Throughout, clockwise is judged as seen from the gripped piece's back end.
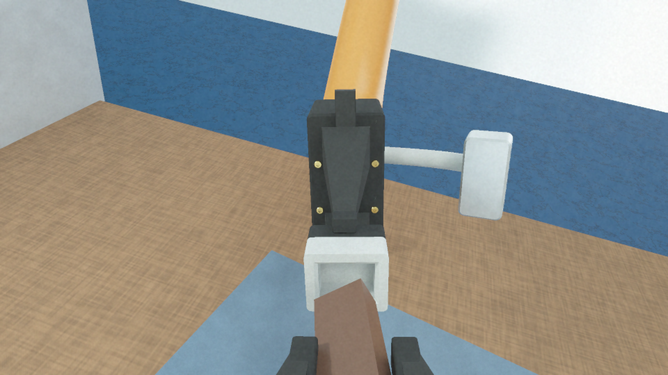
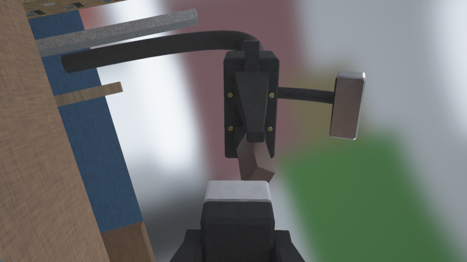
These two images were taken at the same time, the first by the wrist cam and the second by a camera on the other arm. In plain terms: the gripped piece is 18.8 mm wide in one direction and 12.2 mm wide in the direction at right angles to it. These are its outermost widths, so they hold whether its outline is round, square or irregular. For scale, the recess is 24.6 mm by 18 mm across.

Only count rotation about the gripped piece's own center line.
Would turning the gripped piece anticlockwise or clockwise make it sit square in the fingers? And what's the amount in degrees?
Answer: 26° clockwise
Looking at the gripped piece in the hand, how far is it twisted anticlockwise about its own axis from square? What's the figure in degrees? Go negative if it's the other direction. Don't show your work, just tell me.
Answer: 26
